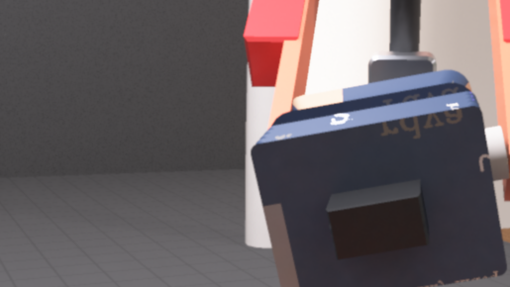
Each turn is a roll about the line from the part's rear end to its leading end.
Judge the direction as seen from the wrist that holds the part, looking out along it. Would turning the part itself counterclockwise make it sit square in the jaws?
Yes
